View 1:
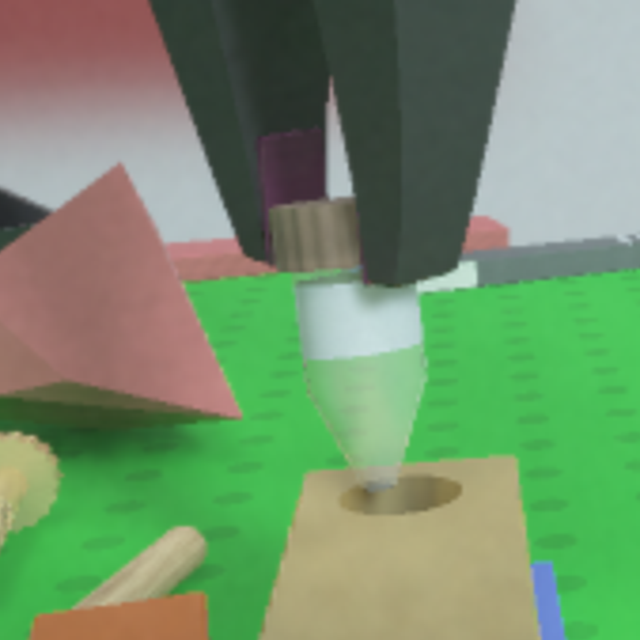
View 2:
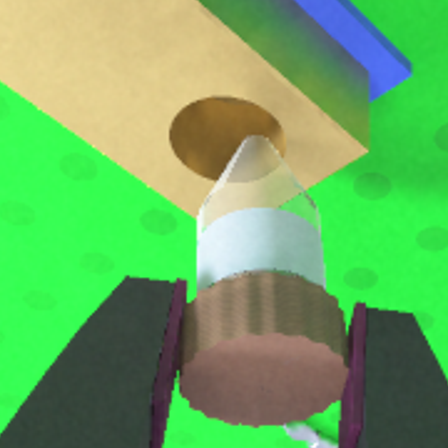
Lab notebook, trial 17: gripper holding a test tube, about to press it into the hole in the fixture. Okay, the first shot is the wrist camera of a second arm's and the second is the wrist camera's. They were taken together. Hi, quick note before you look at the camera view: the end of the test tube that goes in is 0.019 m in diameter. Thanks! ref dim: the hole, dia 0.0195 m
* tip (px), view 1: (379, 487)
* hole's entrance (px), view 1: (400, 494)
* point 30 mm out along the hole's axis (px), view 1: (390, 310)
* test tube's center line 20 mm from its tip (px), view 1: (365, 365)
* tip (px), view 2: (256, 145)
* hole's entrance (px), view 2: (228, 141)
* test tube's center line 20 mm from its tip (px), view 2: (259, 235)
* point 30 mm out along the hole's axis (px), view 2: (208, 280)
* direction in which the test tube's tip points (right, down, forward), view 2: [-0.10, -0.77, 0.63]
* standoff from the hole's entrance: 0 mm
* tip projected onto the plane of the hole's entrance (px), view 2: (256, 143)
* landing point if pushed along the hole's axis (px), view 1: (380, 489)

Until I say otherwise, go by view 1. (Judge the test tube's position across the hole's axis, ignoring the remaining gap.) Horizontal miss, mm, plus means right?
-3 mm

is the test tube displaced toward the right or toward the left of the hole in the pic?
toward the left

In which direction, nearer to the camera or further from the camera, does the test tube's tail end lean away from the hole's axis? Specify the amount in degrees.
5° further

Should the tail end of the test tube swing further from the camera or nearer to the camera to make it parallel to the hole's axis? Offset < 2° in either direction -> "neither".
nearer

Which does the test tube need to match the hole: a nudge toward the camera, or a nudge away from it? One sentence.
It needs a nudge toward the camera.

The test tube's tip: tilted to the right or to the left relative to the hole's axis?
right

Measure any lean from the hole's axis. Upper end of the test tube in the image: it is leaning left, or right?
left
